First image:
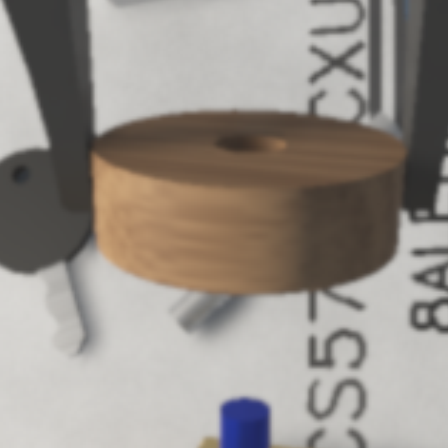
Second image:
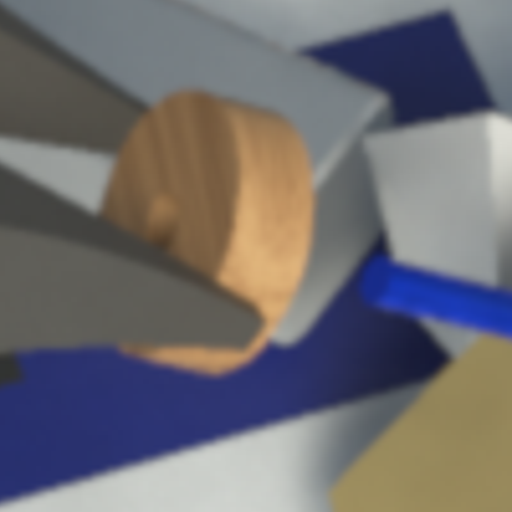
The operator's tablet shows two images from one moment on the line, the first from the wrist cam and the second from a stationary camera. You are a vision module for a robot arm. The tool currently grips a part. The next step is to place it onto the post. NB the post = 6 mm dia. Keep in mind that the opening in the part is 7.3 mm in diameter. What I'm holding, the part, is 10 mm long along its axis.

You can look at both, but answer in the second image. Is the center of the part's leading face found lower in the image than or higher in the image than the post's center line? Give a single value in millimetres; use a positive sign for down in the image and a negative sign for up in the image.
-1

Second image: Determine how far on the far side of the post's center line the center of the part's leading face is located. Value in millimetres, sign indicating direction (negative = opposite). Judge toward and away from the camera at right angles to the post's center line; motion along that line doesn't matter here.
0
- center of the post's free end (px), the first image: (245, 408)
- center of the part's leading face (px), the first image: (248, 241)
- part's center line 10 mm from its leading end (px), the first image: (249, 148)
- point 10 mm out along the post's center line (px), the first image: (246, 329)
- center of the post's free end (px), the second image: (376, 280)
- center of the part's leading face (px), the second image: (238, 240)
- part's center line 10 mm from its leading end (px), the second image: (167, 222)
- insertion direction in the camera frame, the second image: [0.81, 0.22, 0.54]
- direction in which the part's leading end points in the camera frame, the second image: [0.81, 0.22, 0.54]
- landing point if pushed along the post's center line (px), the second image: (378, 276)
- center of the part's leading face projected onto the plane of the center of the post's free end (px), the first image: (245, 411)

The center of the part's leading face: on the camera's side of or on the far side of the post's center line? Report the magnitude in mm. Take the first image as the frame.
camera's side, 1 mm
